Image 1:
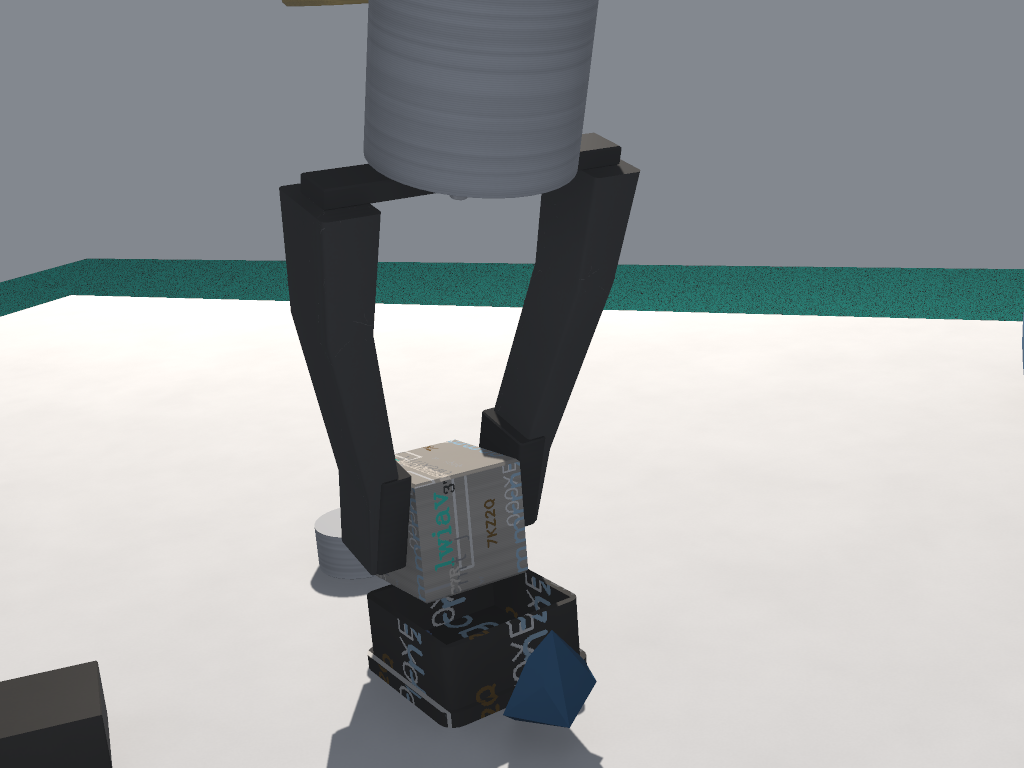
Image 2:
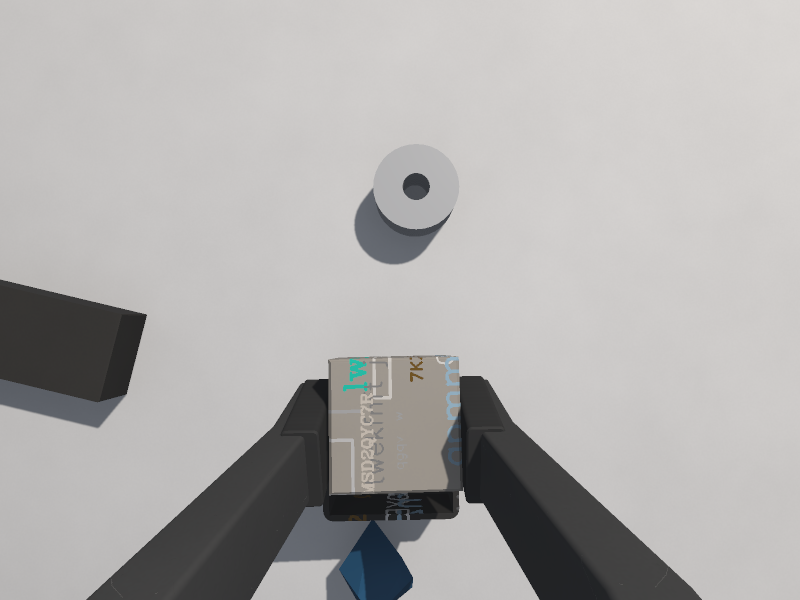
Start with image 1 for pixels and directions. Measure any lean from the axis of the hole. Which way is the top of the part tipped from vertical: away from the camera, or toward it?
away

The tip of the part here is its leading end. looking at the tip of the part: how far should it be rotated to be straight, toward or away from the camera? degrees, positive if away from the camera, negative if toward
+4°

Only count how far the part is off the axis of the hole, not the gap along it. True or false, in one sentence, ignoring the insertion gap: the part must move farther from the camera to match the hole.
False, it must not move farther from the camera.

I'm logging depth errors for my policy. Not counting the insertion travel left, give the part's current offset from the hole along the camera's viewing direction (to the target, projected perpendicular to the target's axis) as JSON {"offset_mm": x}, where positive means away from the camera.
{"offset_mm": 15}

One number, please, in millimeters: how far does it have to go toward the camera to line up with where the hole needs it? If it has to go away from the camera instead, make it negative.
+15 mm

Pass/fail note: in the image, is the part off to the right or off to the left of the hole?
Off to the left
